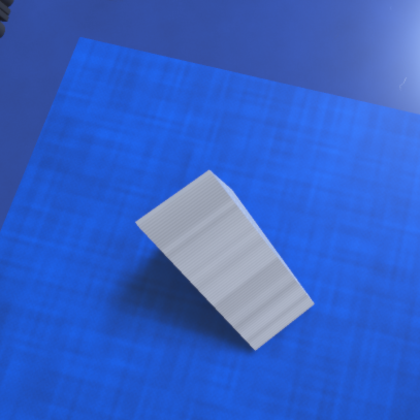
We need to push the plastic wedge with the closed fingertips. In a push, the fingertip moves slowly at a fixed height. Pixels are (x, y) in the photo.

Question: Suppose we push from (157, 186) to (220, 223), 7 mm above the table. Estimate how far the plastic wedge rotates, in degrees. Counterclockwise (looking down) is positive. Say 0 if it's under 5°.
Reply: -8
